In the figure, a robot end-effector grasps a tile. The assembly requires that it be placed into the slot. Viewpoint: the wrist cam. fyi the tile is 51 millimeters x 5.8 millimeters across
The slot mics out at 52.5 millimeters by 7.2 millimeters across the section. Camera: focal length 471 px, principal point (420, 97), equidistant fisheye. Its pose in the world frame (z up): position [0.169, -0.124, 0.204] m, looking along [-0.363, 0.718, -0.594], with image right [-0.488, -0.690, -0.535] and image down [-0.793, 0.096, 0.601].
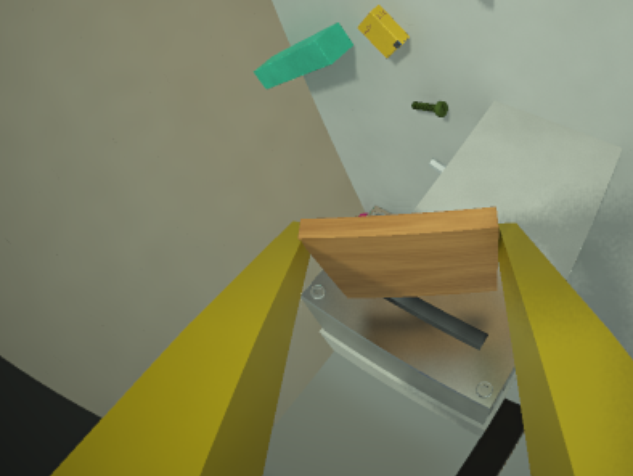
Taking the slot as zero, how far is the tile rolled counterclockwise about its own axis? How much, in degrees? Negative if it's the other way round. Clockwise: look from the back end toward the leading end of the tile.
33
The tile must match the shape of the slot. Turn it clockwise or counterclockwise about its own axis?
Clockwise
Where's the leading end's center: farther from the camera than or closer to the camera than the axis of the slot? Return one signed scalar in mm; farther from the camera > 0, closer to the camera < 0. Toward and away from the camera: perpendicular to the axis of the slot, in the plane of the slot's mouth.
1
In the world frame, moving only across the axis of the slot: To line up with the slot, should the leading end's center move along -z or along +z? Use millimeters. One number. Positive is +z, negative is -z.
1
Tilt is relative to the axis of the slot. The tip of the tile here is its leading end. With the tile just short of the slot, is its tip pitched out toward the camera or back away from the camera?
Back away from the camera
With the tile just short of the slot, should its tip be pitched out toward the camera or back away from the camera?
Out toward the camera
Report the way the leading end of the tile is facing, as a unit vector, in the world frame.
[-0.86, 0.50, -0.11]
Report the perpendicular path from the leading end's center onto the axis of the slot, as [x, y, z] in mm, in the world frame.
[0.0, 0.0, 1.3]
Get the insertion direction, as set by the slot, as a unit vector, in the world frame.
[-0.86, 0.52, 0.00]
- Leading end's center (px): (421, 288)
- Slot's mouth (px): (422, 309)
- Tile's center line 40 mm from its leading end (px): (401, 240)
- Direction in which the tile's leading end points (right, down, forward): [0.13, 0.67, 0.73]
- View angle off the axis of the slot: 21°
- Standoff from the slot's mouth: 18 mm
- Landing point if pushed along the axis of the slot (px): (424, 307)
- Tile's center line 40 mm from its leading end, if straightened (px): (411, 229)
